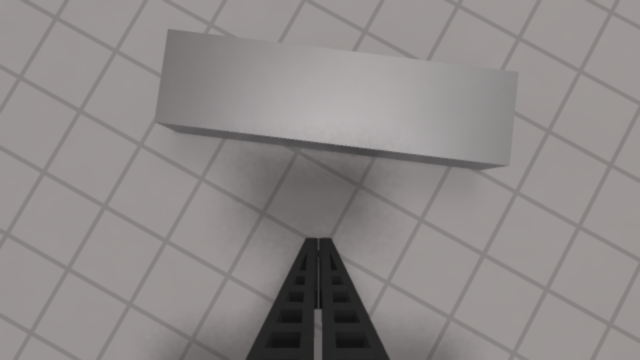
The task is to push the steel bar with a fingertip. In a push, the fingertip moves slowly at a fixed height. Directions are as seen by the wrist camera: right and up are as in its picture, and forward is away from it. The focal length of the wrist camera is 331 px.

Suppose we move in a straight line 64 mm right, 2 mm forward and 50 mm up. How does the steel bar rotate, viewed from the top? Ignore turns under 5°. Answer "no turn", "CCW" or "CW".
CCW

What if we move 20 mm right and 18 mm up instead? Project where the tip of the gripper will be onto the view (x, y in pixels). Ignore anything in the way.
[363, 205]
